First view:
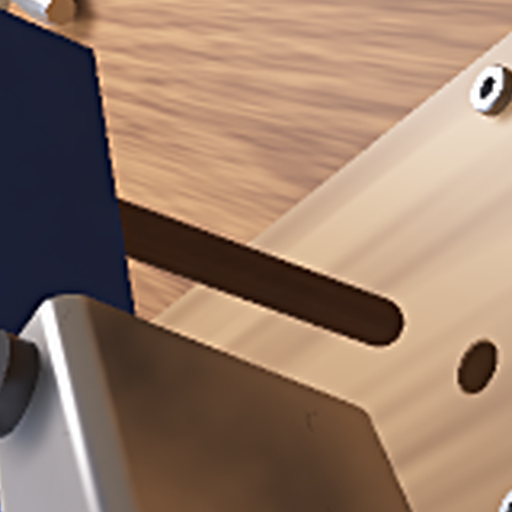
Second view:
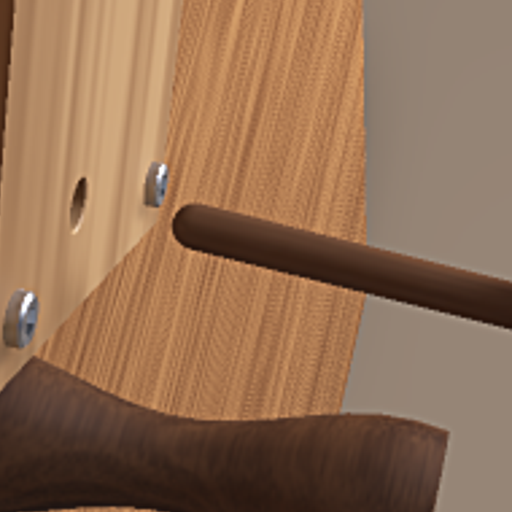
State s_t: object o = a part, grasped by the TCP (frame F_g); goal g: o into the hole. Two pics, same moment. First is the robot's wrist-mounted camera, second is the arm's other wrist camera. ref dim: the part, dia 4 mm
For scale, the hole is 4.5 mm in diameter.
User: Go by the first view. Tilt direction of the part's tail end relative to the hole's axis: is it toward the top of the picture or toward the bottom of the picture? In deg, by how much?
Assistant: 1° down
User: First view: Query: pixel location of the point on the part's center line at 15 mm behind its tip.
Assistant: (244, 272)
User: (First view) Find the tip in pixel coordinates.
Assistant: (398, 329)
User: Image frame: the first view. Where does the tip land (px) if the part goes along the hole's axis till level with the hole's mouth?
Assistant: (476, 360)
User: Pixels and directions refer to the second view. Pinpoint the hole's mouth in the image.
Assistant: (78, 205)
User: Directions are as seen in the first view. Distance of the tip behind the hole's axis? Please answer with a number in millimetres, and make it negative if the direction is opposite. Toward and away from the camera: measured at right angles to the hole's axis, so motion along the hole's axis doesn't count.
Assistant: 0
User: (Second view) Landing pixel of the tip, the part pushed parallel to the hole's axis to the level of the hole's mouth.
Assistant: (80, 202)
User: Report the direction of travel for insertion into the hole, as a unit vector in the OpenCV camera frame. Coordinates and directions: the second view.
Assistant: [-0.98, -0.19, -0.08]
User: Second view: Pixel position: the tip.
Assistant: (173, 221)
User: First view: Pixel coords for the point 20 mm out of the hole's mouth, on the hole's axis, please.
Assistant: (271, 284)
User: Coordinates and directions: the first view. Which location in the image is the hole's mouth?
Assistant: (477, 366)
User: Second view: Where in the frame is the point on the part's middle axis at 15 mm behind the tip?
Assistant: (345, 264)
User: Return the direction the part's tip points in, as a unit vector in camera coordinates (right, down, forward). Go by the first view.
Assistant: [0.88, 0.31, 0.35]
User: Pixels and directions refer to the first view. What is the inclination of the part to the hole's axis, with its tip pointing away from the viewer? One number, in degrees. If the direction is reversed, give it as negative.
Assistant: 4
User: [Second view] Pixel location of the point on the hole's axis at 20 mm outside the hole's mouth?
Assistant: (314, 252)
